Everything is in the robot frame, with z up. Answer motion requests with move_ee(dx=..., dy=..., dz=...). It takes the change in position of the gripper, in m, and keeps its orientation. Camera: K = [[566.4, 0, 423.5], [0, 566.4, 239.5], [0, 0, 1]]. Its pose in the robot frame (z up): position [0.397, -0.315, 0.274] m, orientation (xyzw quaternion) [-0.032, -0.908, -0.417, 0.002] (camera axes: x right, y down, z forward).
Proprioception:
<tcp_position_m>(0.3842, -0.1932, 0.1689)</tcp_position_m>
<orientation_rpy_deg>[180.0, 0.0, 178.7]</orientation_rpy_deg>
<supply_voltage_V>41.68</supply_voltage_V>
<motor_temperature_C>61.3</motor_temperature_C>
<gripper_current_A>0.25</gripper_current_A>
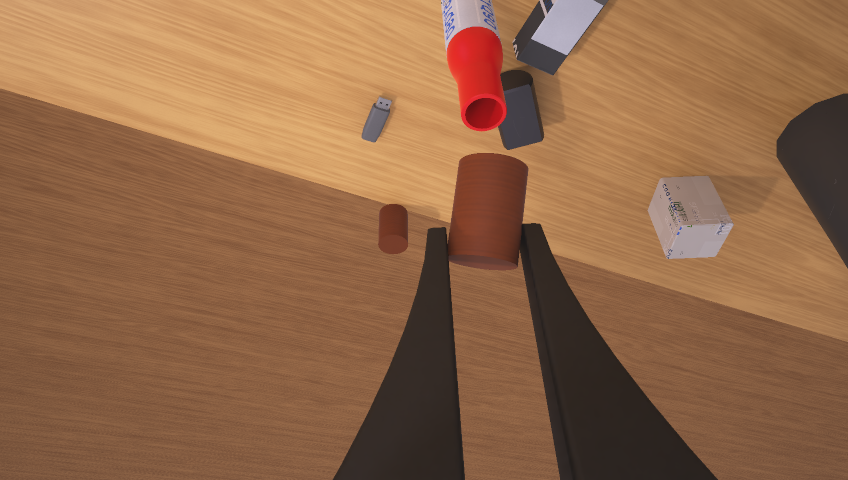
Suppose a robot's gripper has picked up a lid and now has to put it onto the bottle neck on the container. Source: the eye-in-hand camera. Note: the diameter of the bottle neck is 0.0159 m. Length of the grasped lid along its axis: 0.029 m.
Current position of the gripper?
(0.3842, -0.1932, 0.1689)
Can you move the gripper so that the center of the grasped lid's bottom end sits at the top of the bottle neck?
move_ee(dx=-0.0012, dy=0.0101, dz=-0.0378)
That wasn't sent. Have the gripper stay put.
move_ee(dx=0.0000, dy=0.0000, dz=0.0000)
